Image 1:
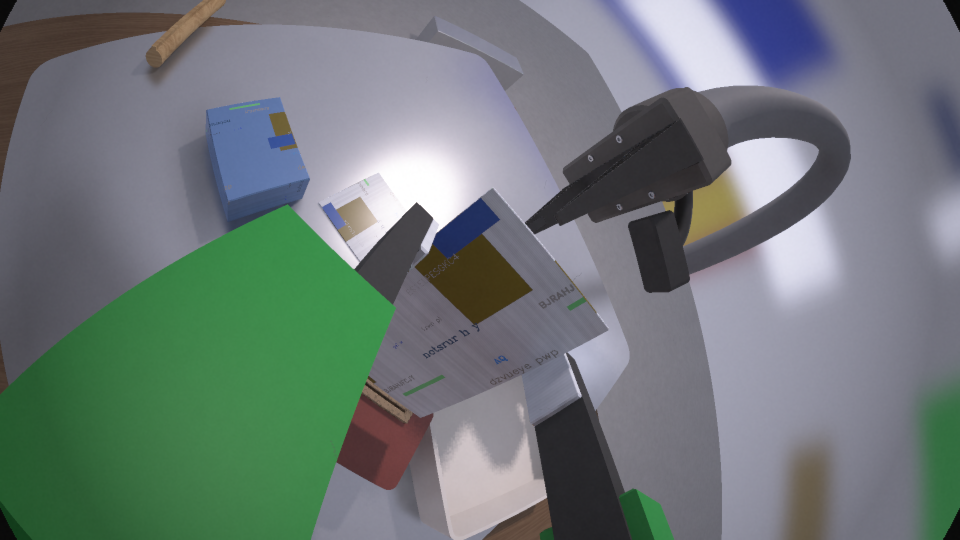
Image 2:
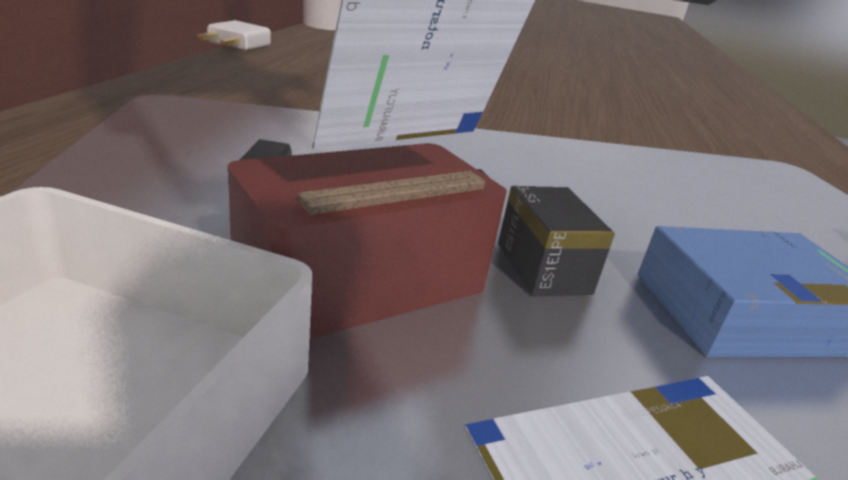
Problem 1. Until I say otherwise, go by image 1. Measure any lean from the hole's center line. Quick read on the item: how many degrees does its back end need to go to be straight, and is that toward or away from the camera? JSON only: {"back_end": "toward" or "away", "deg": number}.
{"back_end": "toward", "deg": 16}
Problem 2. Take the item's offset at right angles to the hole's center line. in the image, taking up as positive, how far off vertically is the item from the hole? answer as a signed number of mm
-2 mm
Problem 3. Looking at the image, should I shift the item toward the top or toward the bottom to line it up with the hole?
Shift it toward the top of the image.
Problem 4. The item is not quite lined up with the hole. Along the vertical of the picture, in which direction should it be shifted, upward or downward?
Upward
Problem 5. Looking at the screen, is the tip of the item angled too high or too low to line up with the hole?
Too low
